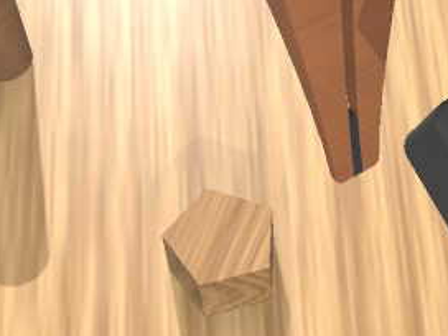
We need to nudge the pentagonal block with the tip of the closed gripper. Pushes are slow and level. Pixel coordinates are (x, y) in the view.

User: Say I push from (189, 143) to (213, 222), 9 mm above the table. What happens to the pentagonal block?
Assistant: It slides along with almost no turn.
